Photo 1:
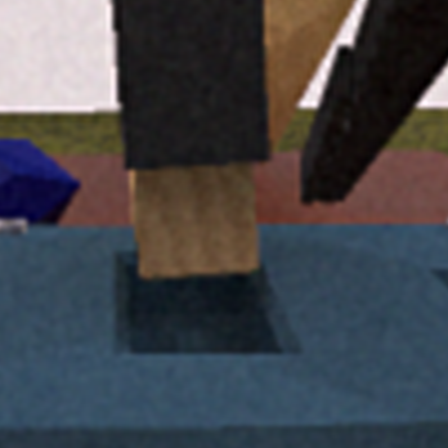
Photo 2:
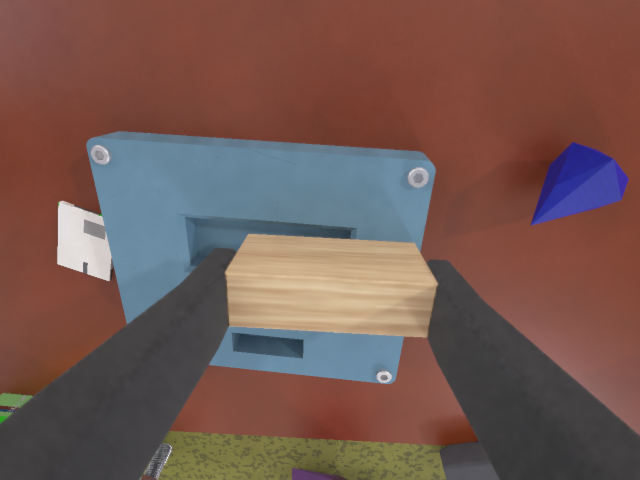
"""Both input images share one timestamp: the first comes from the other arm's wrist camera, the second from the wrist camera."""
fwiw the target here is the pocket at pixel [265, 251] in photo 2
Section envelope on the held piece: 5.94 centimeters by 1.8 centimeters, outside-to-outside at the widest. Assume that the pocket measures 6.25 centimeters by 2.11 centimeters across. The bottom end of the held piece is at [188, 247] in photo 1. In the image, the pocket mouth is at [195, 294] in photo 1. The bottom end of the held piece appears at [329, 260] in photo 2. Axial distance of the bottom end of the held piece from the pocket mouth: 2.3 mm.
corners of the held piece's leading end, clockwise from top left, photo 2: [250, 234], [412, 243], [405, 284], [251, 276]
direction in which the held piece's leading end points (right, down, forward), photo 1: [0.06, 0.99, 0.12]
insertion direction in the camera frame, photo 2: [0.09, -0.42, 0.90]

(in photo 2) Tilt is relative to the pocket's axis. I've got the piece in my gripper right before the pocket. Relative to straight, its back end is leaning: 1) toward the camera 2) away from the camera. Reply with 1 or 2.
1

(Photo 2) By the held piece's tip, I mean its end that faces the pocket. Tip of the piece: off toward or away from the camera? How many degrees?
Away, 4.1°
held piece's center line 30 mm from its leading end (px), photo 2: [329, 304]
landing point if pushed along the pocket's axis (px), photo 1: [188, 260]

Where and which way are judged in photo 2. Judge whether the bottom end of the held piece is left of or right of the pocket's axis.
right
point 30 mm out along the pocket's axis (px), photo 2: [243, 296]

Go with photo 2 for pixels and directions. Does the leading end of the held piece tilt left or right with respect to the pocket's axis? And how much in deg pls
left, 2.3 degrees
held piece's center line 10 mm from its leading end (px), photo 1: [185, 190]
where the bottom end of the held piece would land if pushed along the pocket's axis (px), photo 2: [330, 257]
